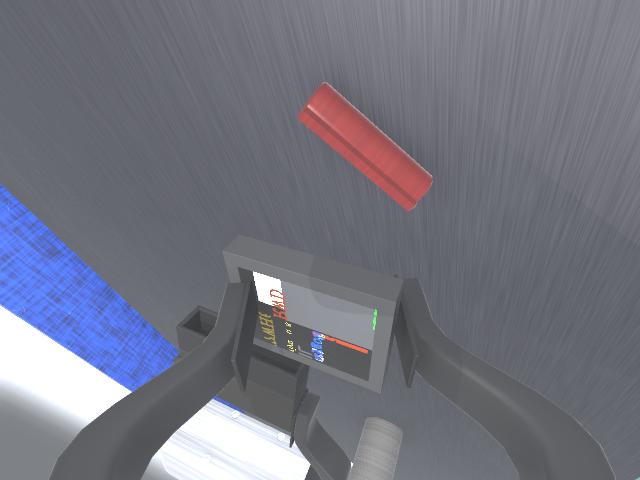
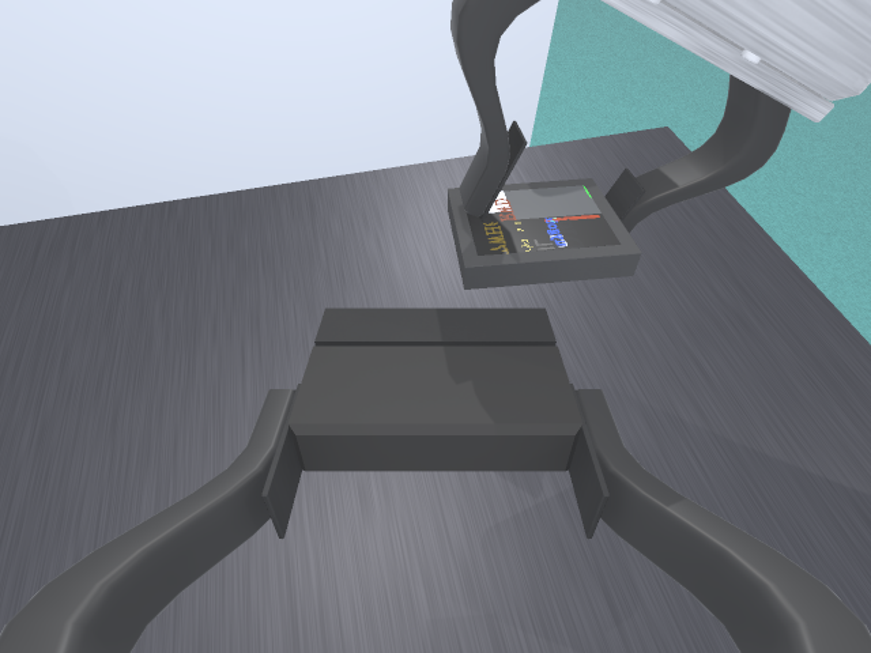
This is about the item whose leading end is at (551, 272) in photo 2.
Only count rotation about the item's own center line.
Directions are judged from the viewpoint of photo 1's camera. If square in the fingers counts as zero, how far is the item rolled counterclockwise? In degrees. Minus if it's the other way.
-24.6

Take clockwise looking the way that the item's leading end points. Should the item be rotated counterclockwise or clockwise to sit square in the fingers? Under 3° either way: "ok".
counterclockwise

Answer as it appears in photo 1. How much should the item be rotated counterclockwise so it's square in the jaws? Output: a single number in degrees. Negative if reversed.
24.6

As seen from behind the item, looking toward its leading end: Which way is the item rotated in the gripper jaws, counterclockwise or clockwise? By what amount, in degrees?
clockwise, 24.6°
